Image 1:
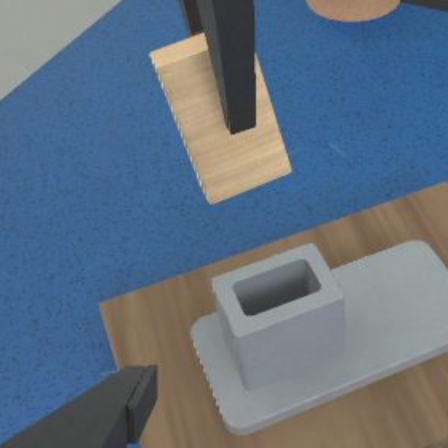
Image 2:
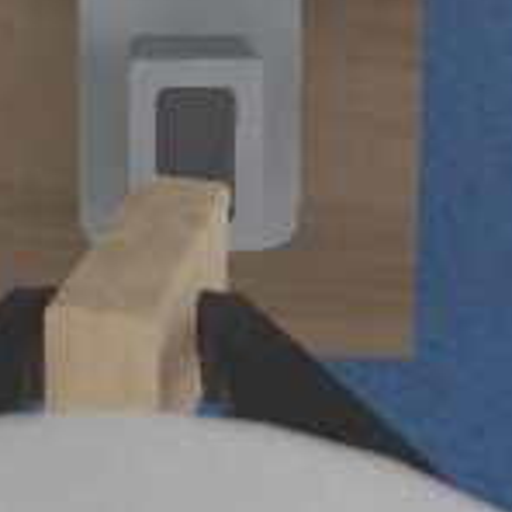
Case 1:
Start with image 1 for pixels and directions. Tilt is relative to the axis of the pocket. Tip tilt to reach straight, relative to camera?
13° away from the camera.

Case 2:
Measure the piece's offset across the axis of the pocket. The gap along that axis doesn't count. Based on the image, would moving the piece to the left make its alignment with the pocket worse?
Yes

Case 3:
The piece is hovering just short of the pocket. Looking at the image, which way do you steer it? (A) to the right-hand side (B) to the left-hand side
A

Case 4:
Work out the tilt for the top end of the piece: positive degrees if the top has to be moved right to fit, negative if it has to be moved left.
+10°

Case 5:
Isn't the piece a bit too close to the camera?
No

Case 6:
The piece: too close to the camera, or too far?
Too far

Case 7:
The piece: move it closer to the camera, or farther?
Closer
